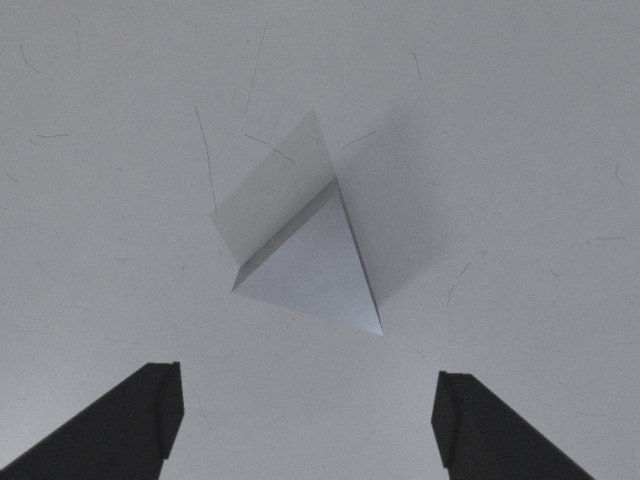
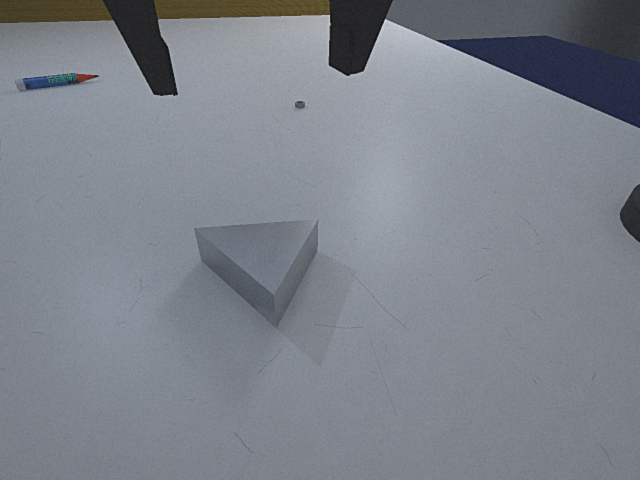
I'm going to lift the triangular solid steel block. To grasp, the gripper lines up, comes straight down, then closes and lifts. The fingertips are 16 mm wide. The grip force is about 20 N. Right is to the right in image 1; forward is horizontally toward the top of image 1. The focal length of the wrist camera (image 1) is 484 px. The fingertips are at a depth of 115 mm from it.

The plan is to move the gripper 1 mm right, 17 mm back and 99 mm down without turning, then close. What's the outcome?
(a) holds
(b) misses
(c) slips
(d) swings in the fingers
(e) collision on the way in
e

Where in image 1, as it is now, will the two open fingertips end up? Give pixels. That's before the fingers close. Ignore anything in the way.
(250, 265) and (386, 270)

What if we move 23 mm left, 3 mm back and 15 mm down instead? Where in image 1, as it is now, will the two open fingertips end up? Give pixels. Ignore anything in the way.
(112, 358) and (335, 366)
